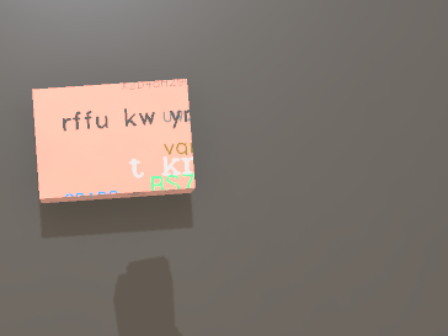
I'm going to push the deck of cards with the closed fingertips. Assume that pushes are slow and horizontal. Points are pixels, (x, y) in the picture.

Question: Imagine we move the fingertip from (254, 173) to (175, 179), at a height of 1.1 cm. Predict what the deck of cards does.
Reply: It slides, and turns clockwise by about 10° (seen from above).
